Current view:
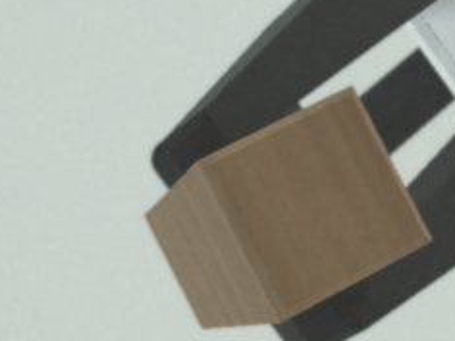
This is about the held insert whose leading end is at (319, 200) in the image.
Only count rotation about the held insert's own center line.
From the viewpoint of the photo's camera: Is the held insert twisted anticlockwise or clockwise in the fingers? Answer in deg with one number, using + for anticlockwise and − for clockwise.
-10
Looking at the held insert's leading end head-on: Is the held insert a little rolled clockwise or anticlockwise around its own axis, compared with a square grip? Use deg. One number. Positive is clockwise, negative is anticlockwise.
10
